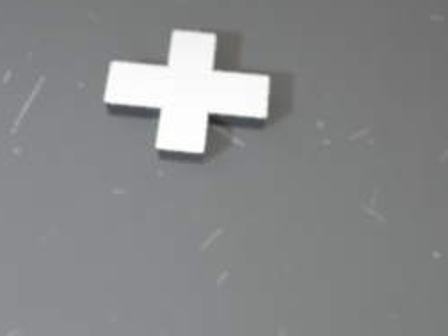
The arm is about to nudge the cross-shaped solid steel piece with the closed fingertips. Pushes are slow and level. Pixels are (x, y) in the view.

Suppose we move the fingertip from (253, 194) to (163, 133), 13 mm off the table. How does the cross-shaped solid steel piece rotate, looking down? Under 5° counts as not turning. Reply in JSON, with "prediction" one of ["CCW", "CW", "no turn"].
{"prediction": "CW"}

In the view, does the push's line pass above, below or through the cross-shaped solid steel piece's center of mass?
Below it

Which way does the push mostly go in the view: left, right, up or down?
left
